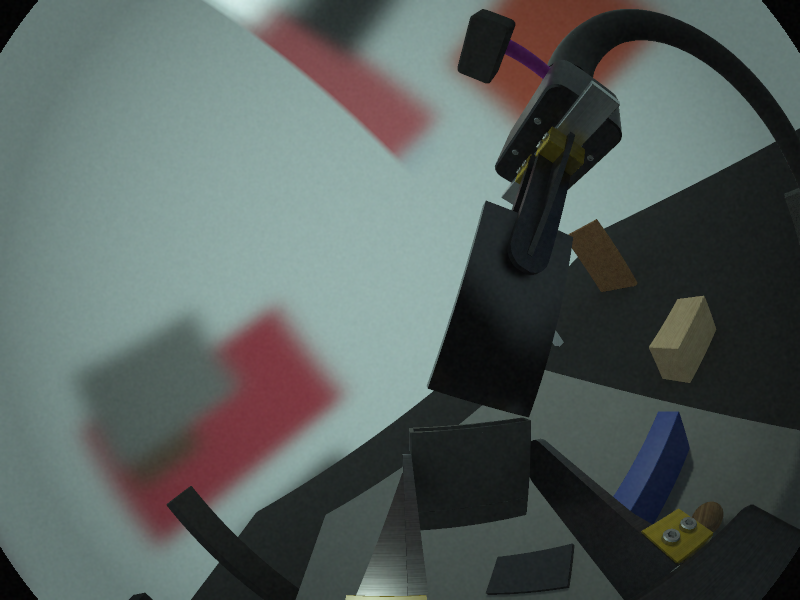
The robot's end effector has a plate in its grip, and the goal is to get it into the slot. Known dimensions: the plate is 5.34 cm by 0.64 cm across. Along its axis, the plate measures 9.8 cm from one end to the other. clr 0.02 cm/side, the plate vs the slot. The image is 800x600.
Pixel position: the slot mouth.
[471, 426]
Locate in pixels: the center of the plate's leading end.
[479, 403]
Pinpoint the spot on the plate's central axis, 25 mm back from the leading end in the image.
[495, 354]
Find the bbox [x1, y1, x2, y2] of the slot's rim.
[412, 418, 527, 431]
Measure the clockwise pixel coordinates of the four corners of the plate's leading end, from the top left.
[426, 386], [523, 414], [528, 417], [427, 388]
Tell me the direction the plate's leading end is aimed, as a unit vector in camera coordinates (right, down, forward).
[-0.33, 0.94, -0.13]
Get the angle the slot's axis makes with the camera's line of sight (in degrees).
77.5
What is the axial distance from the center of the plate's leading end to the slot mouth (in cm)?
0.99
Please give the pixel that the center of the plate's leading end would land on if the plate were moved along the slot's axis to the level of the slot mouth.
[479, 423]
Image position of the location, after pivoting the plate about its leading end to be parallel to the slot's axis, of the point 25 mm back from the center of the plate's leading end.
[477, 352]
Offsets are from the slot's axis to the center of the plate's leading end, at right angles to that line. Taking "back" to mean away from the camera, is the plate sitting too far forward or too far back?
too far back
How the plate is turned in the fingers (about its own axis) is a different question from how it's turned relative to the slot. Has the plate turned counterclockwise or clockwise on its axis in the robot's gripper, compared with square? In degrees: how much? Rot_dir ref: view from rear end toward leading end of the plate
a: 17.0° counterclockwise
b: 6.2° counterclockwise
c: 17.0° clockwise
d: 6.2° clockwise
d
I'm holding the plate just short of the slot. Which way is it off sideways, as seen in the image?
Right.
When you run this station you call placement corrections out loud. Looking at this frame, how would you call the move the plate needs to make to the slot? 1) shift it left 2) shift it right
1
